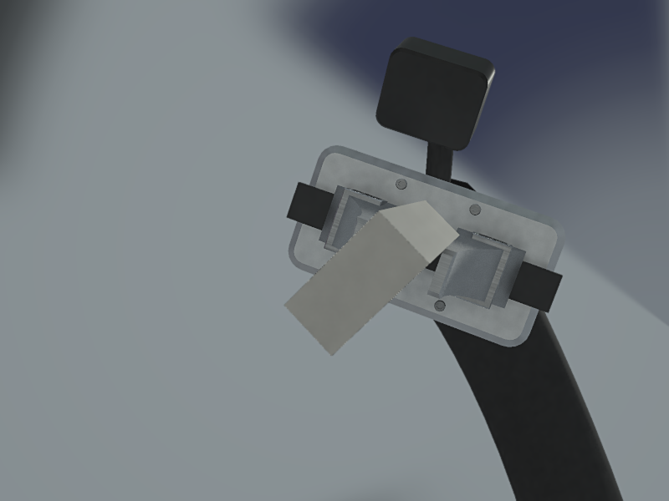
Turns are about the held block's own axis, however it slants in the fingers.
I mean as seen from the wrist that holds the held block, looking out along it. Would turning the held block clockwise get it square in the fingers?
yes
